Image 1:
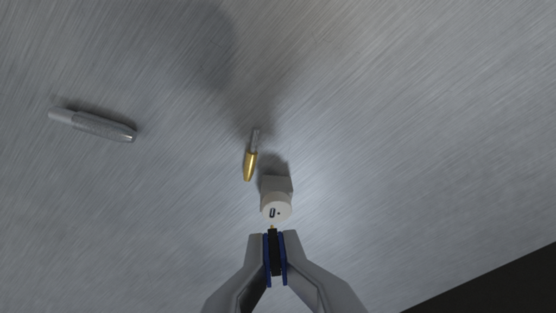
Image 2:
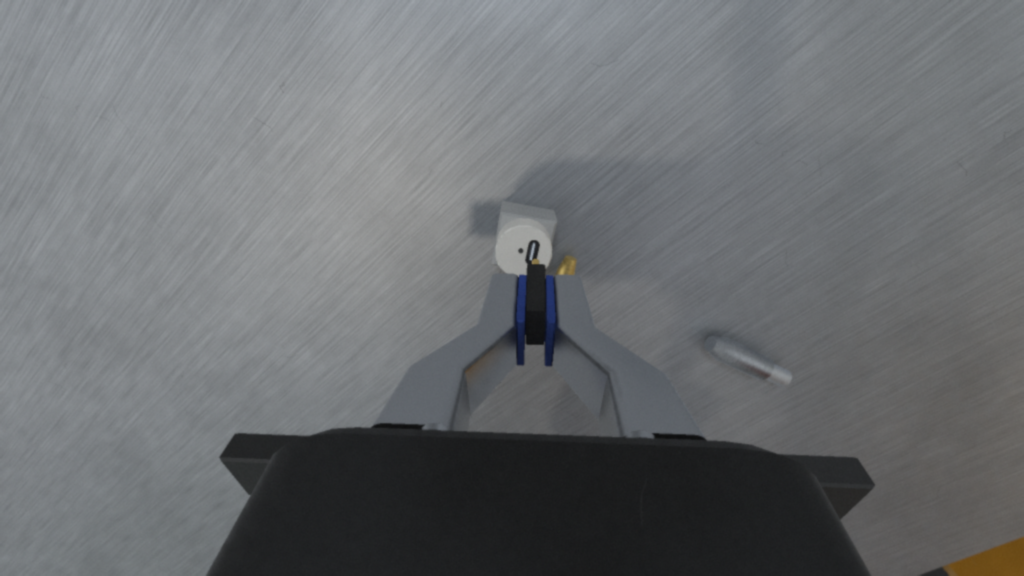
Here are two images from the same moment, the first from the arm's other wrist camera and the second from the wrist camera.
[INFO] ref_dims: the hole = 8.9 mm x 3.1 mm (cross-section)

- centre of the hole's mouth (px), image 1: (272, 212)
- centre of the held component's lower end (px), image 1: (272, 230)
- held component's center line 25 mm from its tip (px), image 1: (275, 260)
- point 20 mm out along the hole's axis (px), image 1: (273, 236)
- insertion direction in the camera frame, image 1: [-0.06, -0.50, 0.86]
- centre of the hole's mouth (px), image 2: (532, 252)
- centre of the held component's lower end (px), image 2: (535, 268)
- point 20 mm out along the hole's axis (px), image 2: (534, 274)
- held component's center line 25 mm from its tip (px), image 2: (535, 318)
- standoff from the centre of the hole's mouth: 15 mm
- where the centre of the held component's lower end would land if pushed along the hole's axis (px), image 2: (534, 253)
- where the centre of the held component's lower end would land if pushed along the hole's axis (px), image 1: (271, 212)
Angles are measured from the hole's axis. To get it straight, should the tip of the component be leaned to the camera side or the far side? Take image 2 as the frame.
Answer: Lean it 12° to the far side.
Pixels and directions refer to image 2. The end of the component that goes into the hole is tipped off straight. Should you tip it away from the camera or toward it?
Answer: away
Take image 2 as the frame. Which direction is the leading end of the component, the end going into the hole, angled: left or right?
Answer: right
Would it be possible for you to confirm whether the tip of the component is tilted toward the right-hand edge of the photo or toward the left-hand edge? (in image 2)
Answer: It is tilted toward the right-hand edge.
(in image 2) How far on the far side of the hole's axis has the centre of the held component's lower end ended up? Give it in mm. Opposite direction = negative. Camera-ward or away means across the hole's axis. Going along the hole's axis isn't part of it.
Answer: 0
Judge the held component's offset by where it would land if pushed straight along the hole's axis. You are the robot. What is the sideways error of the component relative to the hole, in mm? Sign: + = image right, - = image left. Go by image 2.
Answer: +1 mm
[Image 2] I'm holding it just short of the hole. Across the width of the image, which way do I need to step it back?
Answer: To the left.
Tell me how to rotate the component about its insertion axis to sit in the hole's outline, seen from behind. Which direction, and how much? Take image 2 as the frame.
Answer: Clockwise, 10 degrees
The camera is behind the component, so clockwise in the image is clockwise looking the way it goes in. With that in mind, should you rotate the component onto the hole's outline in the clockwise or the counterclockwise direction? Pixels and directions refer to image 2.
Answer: Rotate it in the clockwise direction.
